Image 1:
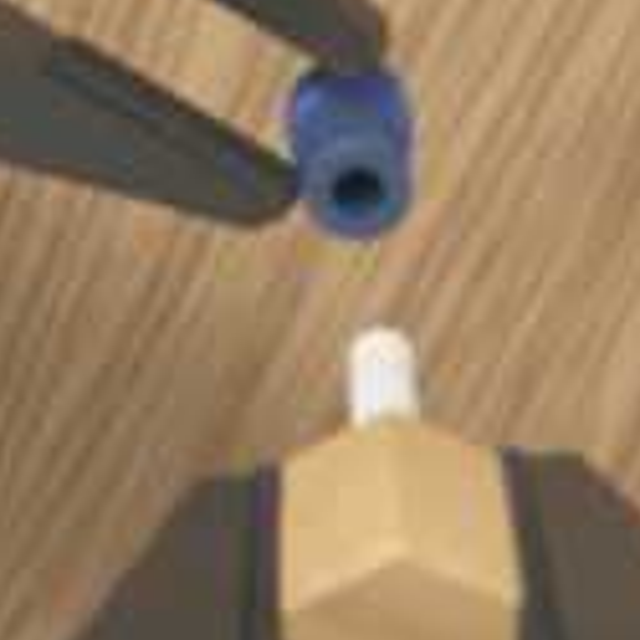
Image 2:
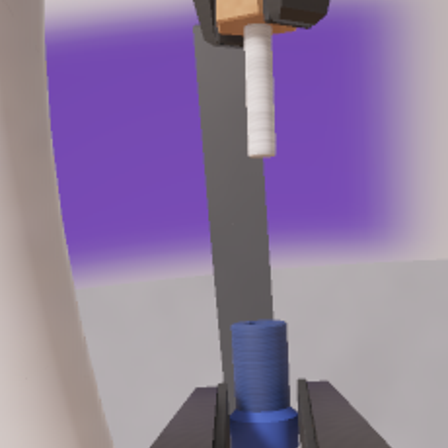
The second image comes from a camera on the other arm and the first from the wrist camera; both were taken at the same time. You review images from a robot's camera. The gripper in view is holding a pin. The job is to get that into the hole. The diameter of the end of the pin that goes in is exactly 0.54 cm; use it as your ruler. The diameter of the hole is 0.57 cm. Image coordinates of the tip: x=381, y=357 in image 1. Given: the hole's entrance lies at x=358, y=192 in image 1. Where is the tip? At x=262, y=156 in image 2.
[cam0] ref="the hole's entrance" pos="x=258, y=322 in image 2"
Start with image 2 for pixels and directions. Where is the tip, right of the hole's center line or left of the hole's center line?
right
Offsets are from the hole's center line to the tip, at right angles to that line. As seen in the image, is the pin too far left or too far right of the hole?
Too far right
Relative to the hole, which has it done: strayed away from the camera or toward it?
away
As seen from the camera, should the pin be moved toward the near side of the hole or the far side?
near
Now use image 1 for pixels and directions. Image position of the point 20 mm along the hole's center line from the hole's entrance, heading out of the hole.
x=369, y=267
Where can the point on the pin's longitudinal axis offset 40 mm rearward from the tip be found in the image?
x=398, y=602
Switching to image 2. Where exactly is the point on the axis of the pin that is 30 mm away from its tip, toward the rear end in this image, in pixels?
x=257, y=13
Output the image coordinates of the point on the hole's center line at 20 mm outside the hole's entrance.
x=253, y=222
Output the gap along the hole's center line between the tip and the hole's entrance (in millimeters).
33.4 mm
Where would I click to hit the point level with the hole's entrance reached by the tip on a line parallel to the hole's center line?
x=270, y=321
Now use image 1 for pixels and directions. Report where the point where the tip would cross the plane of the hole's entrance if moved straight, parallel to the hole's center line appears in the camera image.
x=362, y=218
